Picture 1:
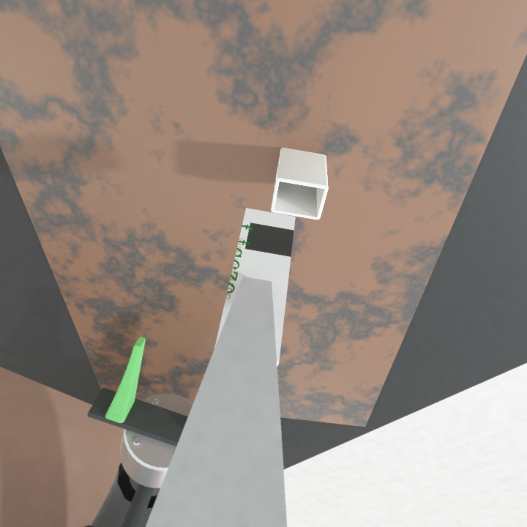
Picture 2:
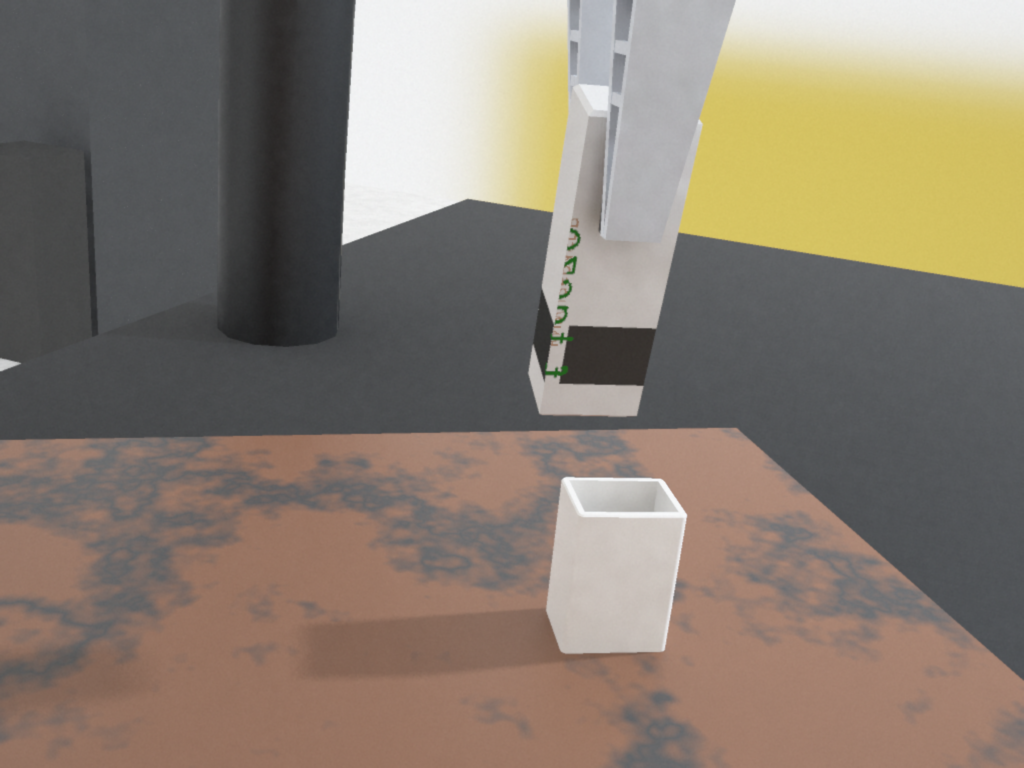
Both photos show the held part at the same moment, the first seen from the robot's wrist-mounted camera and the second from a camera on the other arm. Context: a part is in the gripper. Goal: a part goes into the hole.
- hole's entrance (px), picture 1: [298, 199]
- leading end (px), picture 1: [268, 223]
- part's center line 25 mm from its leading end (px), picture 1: [261, 267]
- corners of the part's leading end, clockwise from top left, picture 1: [248, 208], [293, 216], [287, 236], [246, 229]
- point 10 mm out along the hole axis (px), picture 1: [298, 210]
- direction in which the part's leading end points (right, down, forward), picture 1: [0.13, -0.79, 0.60]
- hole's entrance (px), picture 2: [622, 495]
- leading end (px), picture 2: [580, 397]
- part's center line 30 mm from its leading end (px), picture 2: [603, 279]
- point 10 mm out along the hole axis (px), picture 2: [628, 457]
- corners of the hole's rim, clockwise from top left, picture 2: [568, 479], [658, 481], [679, 512], [584, 512]
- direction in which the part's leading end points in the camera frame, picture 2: [-0.12, 0.83, 0.55]
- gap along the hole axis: 24 mm
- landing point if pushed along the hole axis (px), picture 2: [568, 495]
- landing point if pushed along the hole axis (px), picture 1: [272, 195]

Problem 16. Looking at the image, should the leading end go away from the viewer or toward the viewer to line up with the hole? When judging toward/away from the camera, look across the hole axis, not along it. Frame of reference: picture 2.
away

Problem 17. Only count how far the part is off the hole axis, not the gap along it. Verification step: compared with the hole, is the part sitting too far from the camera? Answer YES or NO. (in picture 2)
NO

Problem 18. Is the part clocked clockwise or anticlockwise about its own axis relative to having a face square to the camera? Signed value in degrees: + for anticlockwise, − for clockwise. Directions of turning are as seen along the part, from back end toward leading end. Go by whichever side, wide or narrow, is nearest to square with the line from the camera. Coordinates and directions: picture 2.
17

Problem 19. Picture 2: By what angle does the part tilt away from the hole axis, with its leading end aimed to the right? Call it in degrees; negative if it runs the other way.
-3

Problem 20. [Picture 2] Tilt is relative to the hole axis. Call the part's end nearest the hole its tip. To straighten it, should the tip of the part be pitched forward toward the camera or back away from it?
The tip should be pitched forward toward the camera.

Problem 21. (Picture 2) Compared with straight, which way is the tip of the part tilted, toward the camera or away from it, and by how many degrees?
Away from the camera, 13°
